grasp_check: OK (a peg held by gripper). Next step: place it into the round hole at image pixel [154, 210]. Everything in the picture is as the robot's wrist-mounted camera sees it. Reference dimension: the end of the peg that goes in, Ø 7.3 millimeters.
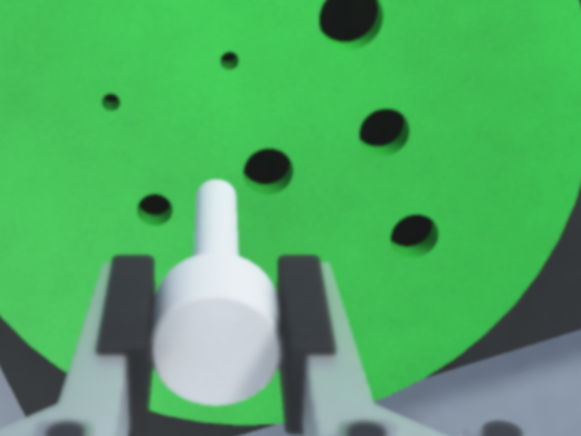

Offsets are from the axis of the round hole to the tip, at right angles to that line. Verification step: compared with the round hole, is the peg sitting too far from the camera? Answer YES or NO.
NO

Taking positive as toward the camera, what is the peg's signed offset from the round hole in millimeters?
+14 mm

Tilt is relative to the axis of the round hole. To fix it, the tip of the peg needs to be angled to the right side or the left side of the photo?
It needs to be angled to the left side.

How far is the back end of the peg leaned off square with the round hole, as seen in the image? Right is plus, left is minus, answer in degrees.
-2.7°

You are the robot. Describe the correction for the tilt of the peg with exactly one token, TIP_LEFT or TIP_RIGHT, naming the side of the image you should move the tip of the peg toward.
TIP_LEFT

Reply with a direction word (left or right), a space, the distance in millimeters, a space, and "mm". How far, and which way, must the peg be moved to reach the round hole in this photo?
left 12 mm

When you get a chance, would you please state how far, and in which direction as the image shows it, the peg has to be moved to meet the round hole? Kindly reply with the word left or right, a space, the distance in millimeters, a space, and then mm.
left 12 mm
